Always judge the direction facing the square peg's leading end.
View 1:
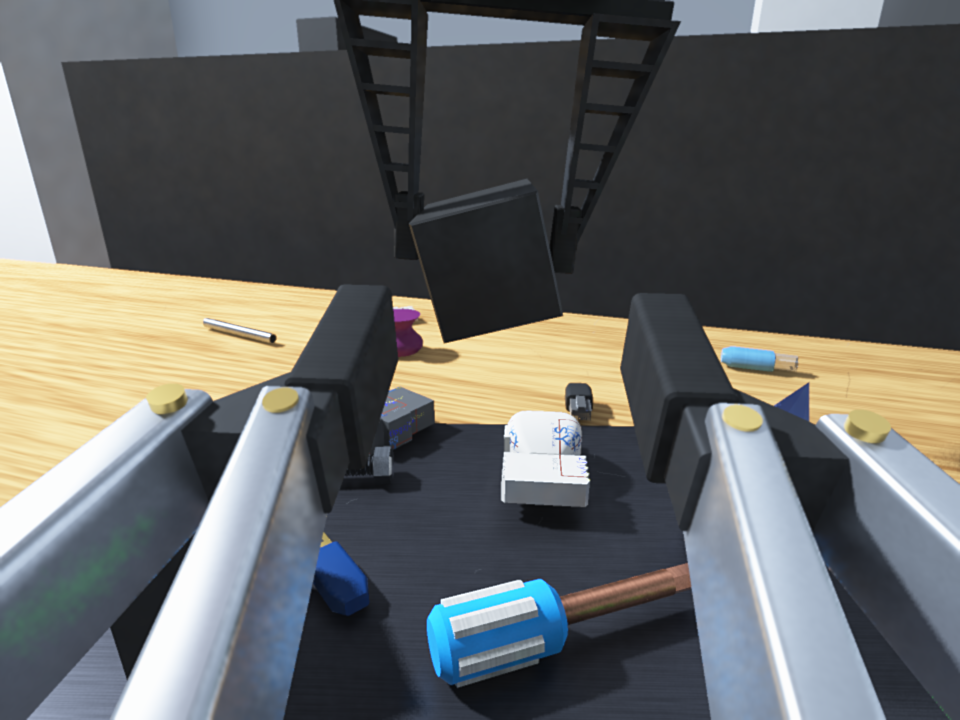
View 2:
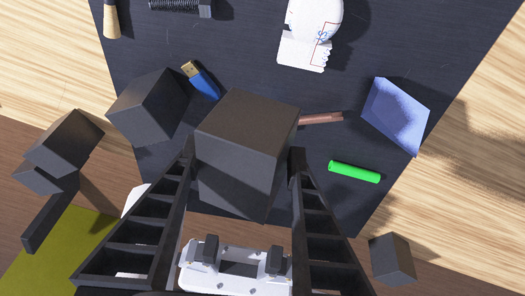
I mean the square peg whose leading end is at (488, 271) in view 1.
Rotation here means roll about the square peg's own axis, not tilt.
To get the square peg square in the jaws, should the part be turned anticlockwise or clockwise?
Clockwise
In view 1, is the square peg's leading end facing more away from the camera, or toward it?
Toward
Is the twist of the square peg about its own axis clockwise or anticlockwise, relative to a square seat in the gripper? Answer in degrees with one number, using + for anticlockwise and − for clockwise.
+19
